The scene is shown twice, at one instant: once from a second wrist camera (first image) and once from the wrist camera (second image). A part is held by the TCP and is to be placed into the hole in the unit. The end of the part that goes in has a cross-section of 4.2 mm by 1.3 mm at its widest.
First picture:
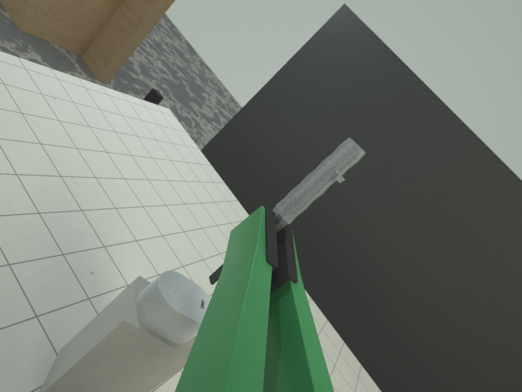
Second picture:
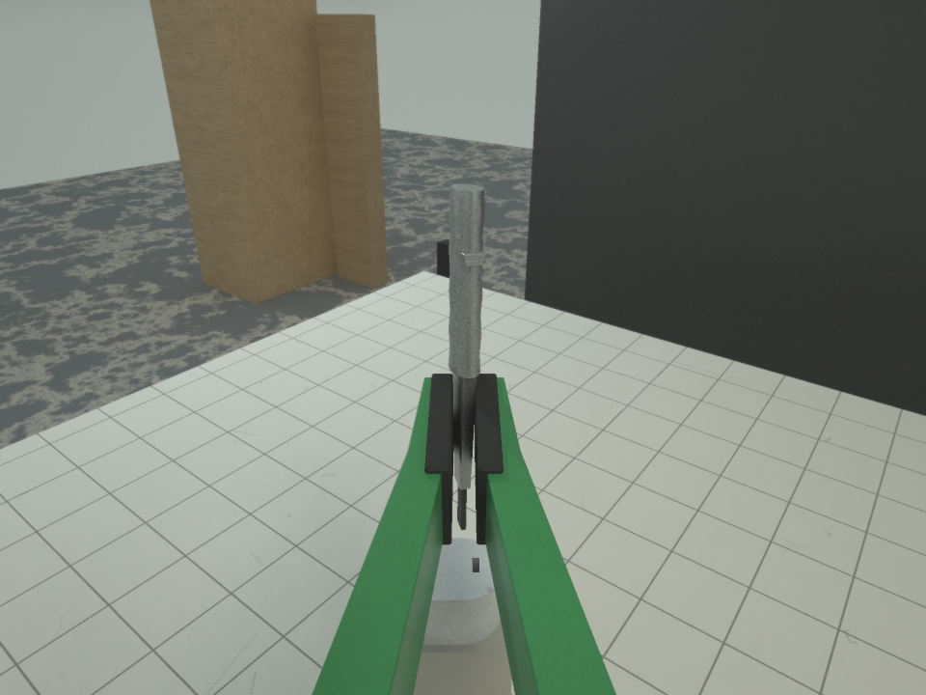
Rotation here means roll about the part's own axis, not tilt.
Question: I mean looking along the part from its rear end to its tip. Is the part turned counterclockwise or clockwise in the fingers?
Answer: counterclockwise
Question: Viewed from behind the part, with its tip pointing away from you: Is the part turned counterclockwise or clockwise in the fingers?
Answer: counterclockwise
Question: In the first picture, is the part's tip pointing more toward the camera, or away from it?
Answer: away
